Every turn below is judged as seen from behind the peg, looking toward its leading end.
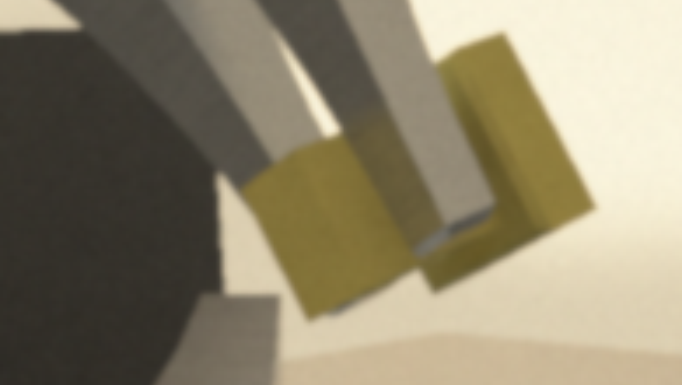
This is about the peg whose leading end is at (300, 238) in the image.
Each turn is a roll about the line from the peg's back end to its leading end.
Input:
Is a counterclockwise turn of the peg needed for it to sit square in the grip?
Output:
No
